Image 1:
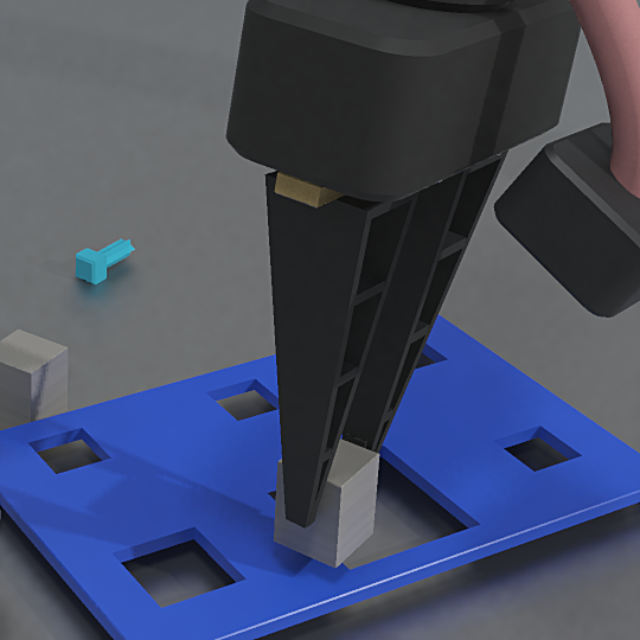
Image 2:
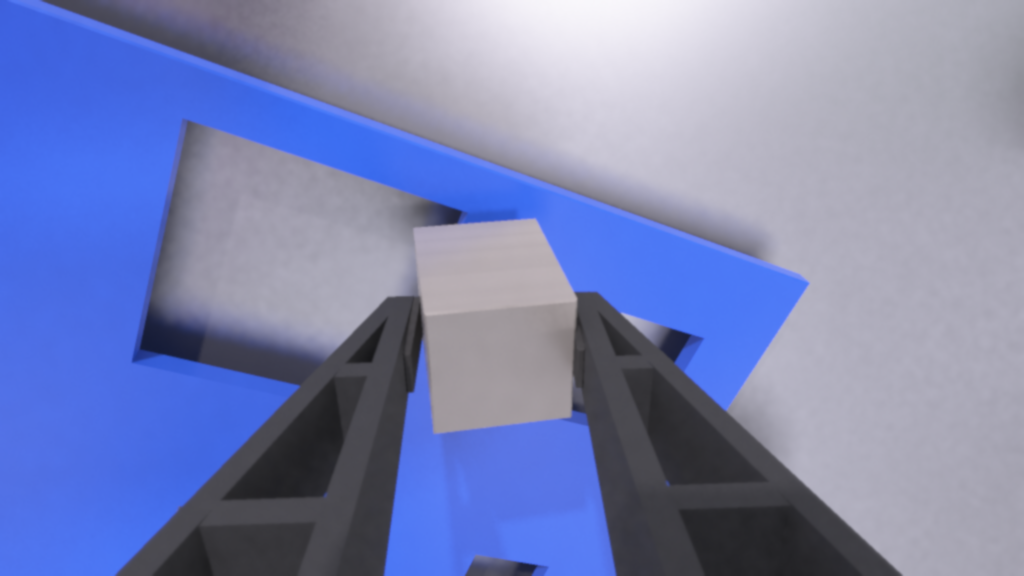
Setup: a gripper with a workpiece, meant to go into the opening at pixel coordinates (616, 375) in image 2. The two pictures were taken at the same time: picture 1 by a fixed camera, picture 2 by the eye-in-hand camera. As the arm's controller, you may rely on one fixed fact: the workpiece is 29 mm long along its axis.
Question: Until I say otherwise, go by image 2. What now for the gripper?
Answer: Turn the workpiece 23° clockwise, as seen from its back end. Shift the workpiece 18 mm right and 39 mm to the far side. Then guide it straight in.
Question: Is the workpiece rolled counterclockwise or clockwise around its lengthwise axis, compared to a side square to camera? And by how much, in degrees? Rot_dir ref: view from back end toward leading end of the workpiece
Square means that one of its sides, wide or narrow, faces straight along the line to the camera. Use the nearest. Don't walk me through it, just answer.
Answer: 12° clockwise
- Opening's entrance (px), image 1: x=178, y=566
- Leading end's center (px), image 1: x=323, y=537
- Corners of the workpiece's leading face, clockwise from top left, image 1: x=273, y=541, x=311, y=508, x=373, y=533, x=335, y=569
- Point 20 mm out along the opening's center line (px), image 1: x=181, y=510
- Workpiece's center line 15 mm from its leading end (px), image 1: x=326, y=496
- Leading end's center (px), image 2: x=476, y=276
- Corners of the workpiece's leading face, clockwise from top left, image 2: x=413, y=227, x=535, y=217, x=533, y=320, x=421, y=331
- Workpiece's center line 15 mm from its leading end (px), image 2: x=489, y=320
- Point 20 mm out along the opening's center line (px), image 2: x=647, y=436
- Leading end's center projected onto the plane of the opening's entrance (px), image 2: x=472, y=259
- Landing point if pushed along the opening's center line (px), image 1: x=321, y=557
